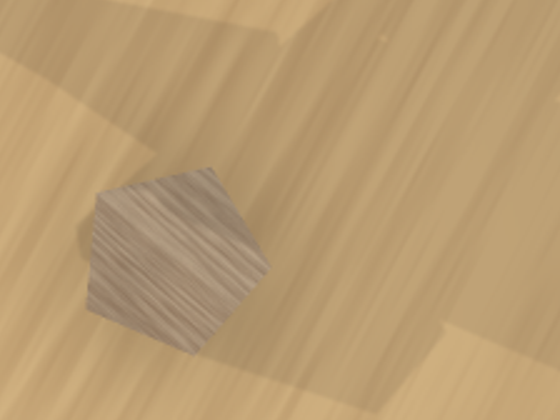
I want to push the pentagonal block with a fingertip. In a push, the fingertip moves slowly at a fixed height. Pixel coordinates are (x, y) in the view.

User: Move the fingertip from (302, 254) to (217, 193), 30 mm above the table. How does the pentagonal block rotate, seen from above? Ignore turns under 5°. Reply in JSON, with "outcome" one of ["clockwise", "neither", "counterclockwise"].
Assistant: {"outcome": "counterclockwise"}
